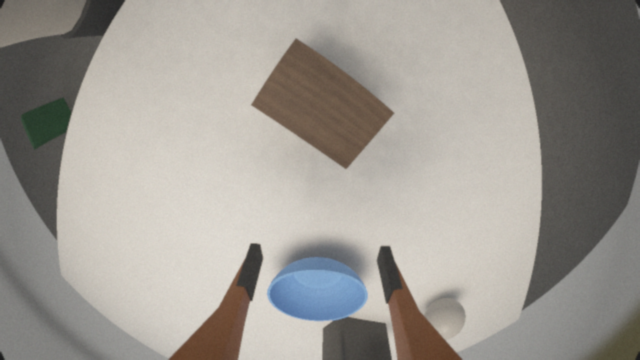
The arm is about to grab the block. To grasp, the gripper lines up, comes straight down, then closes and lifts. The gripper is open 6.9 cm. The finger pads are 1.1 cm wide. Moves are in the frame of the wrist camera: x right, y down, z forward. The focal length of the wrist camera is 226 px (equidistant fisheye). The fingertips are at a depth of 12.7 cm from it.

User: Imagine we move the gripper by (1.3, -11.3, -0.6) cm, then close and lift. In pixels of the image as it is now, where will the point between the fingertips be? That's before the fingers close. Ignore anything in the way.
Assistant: (341, 61)

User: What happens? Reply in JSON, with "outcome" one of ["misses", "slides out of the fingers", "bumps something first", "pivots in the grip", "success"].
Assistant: {"outcome": "bumps something first"}

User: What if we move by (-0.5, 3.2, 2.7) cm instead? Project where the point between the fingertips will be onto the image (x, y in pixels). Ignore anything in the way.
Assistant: (313, 282)
